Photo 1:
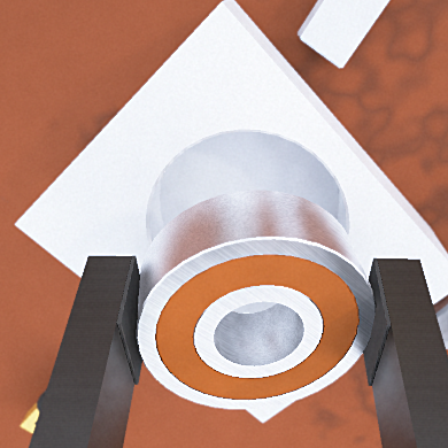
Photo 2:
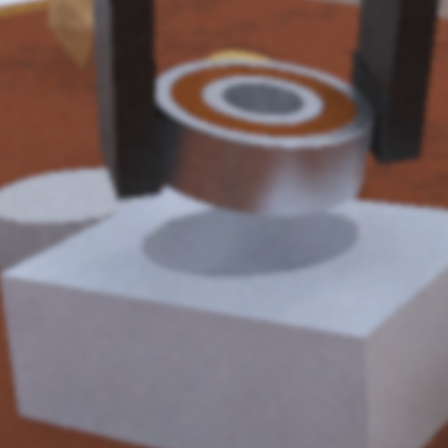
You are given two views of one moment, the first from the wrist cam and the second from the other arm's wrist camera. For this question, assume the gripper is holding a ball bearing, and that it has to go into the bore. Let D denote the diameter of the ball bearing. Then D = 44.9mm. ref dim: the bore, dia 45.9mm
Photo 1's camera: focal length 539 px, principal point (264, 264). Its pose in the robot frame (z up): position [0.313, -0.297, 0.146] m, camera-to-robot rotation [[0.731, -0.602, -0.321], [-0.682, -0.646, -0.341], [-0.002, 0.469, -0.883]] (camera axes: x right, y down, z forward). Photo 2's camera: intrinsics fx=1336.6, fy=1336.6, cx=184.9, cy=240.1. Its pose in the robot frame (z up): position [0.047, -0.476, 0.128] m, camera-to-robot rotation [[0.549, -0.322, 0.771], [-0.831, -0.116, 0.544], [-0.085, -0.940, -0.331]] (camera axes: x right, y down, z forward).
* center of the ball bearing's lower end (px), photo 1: (250, 283)
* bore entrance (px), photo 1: (247, 230)
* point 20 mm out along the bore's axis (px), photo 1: (244, 272)
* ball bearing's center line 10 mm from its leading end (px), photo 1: (256, 317)
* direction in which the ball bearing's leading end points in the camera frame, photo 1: [-0.13, -0.62, 0.77]
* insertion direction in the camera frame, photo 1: [0.00, -0.47, 0.88]
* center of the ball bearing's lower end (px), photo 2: (254, 165)
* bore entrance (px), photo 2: (250, 236)
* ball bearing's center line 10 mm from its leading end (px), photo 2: (260, 121)
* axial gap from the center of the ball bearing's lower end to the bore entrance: 16.8 mm
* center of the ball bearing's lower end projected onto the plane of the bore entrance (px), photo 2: (260, 242)
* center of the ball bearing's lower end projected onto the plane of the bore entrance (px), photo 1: (252, 247)

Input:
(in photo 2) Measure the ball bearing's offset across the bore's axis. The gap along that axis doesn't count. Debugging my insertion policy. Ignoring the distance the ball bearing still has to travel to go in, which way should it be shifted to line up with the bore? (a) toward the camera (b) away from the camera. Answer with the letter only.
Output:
b

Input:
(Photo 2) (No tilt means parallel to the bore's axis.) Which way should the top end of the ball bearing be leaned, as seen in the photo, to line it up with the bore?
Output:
Left

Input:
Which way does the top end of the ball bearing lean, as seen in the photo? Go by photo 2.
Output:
Right

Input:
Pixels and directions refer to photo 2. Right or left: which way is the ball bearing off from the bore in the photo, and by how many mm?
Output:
Right, 2.0 mm

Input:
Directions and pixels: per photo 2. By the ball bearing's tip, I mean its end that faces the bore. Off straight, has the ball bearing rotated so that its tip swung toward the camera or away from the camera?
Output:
Away from the camera

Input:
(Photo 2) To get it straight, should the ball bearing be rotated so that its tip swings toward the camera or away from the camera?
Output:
Toward the camera
